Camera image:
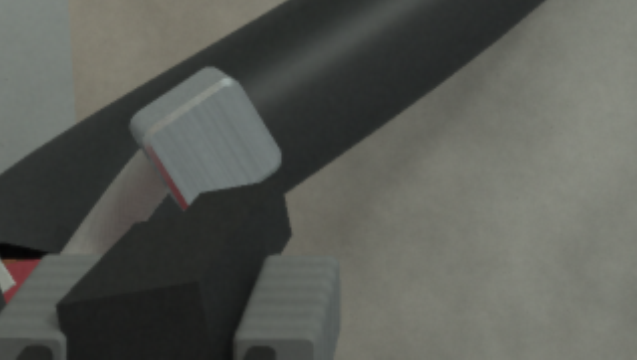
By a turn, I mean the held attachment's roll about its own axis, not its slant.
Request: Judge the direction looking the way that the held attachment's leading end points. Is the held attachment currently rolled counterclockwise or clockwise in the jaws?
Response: counterclockwise
